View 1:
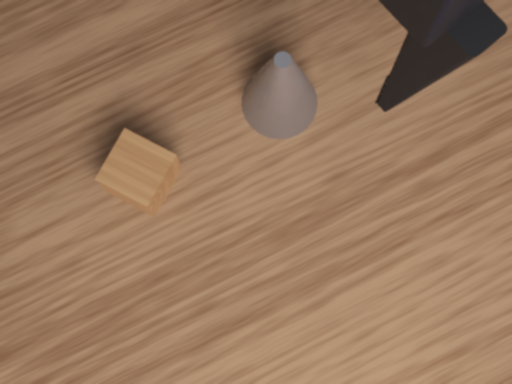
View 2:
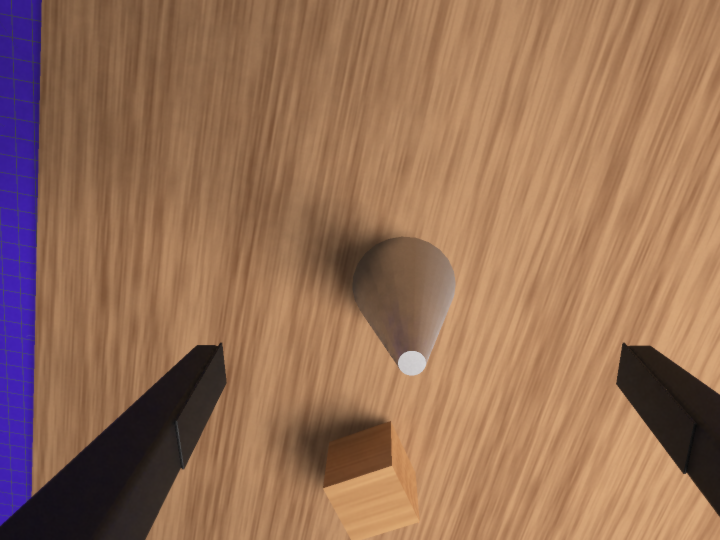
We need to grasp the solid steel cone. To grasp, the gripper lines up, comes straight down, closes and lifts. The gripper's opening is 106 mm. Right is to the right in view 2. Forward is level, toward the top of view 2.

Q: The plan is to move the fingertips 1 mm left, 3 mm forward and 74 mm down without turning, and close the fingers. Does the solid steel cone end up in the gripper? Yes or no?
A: No

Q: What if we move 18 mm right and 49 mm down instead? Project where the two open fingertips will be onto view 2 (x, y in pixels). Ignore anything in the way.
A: [311, 296] and [616, 295]

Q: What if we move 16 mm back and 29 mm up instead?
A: [198, 482] and [658, 487]

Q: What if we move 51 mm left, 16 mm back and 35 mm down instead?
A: [108, 352] and [417, 352]

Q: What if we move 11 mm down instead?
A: [234, 344] and [604, 345]

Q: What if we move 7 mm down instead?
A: [231, 350] and [609, 351]

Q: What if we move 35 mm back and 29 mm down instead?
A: [255, 411] and [568, 413]

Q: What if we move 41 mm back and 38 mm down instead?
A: [261, 411] and [558, 413]
